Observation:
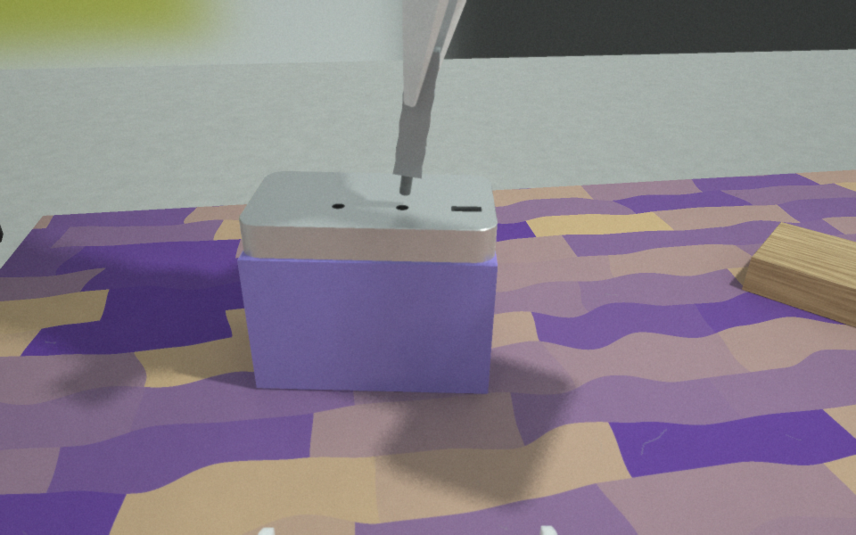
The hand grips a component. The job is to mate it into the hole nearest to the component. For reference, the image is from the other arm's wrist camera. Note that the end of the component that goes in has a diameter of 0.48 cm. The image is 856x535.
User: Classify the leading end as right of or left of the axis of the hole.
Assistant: Right
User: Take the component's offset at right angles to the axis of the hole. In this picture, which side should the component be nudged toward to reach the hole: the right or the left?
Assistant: It should be nudged toward the left.
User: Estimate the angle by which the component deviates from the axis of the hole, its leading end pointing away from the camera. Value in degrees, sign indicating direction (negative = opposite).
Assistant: +9
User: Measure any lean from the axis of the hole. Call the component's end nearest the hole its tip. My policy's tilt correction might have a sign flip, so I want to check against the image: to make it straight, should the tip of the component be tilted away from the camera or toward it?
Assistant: The tip should be tilted toward the camera.
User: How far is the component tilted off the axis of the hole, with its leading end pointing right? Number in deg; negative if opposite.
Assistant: -7
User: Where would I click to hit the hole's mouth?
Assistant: [402, 207]
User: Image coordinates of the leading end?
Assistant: [404, 192]
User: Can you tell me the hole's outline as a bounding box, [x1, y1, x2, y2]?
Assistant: [396, 205, 408, 210]
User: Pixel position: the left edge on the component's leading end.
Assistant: [399, 192]
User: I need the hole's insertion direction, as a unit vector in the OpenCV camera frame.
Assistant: [-0.01, 0.87, 0.50]
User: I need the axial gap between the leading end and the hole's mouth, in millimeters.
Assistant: 6.2 mm
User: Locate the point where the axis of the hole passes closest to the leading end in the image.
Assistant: [402, 193]
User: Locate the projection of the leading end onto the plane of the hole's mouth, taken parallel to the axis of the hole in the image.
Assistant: [404, 206]
